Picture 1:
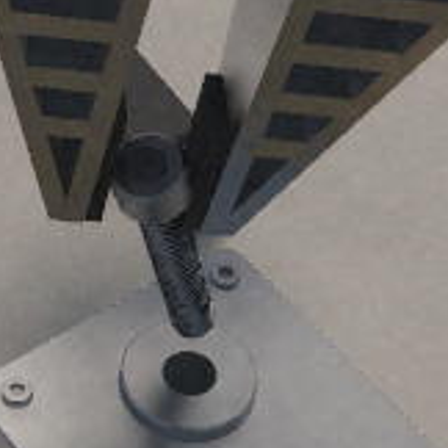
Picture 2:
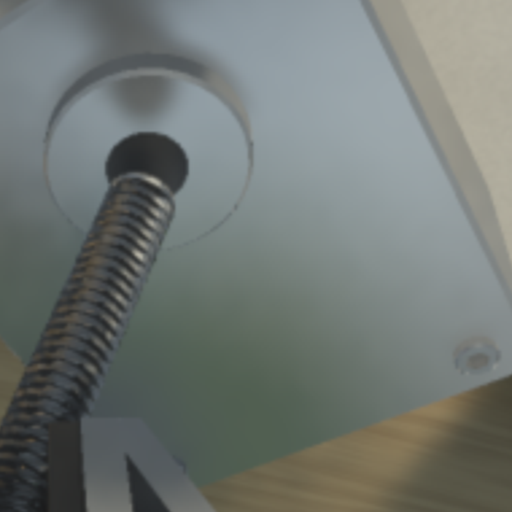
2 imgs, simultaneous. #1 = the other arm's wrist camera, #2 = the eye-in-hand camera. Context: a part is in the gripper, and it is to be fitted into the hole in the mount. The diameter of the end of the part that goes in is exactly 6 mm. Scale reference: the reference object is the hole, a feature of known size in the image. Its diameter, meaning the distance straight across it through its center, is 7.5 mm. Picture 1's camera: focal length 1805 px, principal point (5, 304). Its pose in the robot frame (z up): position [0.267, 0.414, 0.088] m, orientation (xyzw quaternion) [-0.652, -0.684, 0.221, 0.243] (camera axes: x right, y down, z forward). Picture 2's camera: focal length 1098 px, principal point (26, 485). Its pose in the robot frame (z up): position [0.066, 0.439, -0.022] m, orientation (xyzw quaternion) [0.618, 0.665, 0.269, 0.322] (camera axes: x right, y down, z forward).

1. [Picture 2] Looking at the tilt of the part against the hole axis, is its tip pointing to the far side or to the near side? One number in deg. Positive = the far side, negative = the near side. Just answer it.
-11

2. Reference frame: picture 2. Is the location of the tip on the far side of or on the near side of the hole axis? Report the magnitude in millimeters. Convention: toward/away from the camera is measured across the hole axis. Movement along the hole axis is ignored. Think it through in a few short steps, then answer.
Picture 2: tip at (142, 197), hole at (146, 169)
Picture 1: tip at (193, 319), hole at (189, 373)
Let g be the gap along the axis, d the offset away from picture 2's camera, and s the offset to the right in picture 2
s ≈ -0.3 mm
In picture 2 it looks 2.3 mm out along the axis: 0.55 g + 0.84 d = 2.3
In picture 1 it looks 7.0 mm out along the axis: 0.6 g - 0.77 d + 0.21 s = 7.0
Solving: g = 8.3 mm, d = -2.7 mm
Answer: near side, 2.7 mm

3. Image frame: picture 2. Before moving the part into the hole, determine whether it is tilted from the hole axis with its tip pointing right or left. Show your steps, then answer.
Tip at (142, 197)
20 mm back along its center line: (60, 386)
If it were straight, that would be at (134, 363)
The difference has a component of 74.7 px left
At about 13.77 px/mm, that's 74.7 / 13.77 = 5.4 mm
Its rear end leans asin(5.4 / 20) = 16° that way, so its tip points right
Answer: right

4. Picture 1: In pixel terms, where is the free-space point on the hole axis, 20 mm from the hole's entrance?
(209, 280)

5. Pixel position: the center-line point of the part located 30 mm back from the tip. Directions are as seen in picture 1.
(160, 208)

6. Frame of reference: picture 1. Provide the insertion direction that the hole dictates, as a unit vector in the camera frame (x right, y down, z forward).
[-0.04, 0.62, 0.78]

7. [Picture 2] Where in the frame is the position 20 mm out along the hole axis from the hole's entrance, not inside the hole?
(140, 315)

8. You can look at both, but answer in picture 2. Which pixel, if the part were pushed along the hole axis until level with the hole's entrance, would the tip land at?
(145, 142)

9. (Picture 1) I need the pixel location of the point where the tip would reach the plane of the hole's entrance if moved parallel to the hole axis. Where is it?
(185, 357)

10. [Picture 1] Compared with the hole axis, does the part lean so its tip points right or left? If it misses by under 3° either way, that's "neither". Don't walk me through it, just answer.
right

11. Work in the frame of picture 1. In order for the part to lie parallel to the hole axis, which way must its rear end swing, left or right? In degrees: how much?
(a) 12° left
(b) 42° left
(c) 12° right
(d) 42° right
c

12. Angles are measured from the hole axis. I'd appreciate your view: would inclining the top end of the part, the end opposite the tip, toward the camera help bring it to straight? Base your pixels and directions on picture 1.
No

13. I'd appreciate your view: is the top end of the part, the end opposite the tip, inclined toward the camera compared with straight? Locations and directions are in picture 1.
Yes
